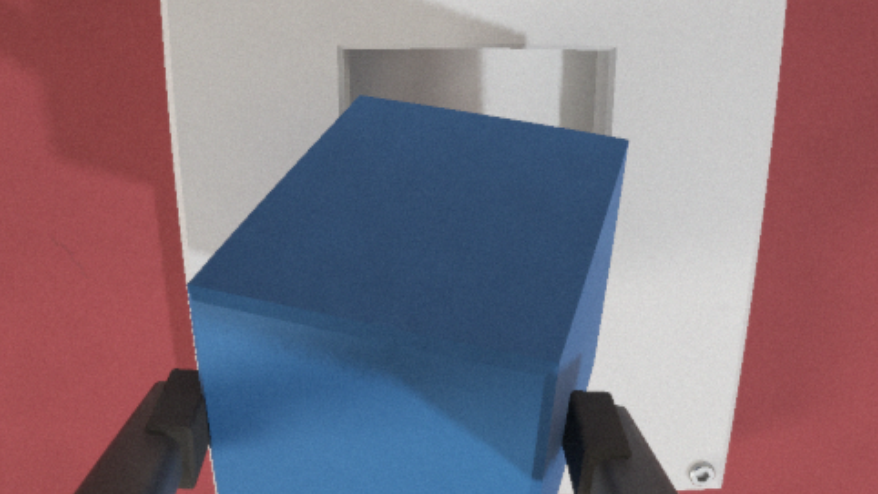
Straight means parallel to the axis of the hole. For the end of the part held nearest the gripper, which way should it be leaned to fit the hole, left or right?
right
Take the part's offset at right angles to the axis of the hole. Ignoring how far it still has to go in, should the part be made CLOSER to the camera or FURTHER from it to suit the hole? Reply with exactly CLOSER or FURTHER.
CLOSER
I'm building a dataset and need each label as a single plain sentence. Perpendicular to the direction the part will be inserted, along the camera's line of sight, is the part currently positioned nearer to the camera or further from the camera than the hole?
It is positioned further from the camera.
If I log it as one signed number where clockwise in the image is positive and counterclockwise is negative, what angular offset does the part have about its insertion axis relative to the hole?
4°
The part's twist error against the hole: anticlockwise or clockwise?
The twist error is clockwise.
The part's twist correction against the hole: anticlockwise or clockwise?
The twist correction is anticlockwise.
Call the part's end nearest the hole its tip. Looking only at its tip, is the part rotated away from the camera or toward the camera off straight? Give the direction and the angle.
Toward the camera, 5°
